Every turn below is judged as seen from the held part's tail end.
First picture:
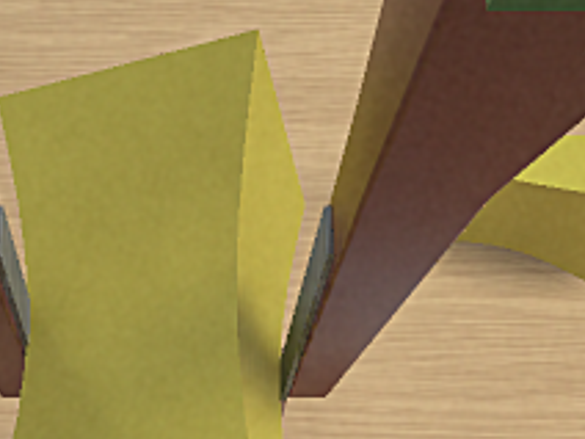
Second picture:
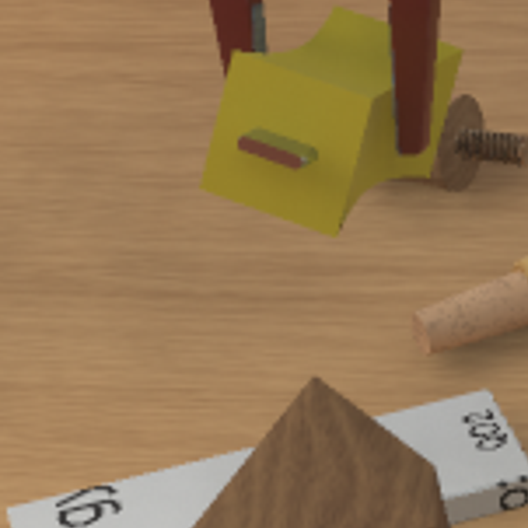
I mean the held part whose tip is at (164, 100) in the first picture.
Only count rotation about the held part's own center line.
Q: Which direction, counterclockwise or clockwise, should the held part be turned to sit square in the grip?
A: clockwise
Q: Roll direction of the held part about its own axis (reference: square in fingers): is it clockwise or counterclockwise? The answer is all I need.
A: counterclockwise
